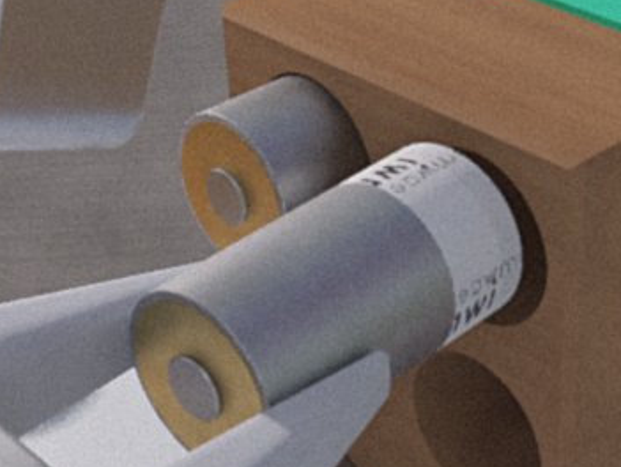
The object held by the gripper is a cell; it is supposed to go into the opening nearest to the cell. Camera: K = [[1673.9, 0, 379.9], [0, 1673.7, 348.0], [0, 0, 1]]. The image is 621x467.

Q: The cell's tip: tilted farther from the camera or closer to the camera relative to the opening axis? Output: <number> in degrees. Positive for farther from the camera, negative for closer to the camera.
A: 4
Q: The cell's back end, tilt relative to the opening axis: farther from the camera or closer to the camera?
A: closer
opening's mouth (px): [475, 238]
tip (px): [449, 229]
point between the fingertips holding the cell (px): [310, 321]
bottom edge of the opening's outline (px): [520, 323]
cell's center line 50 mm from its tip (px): [248, 354]
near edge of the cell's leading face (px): [505, 198]
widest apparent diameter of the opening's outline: 193 px
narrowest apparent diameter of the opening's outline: 118 px
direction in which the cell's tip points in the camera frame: [0.67, -0.44, 0.60]
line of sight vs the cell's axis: 49 degrees
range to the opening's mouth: 30.2 cm
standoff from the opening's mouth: 4.8 mm
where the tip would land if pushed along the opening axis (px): [468, 219]
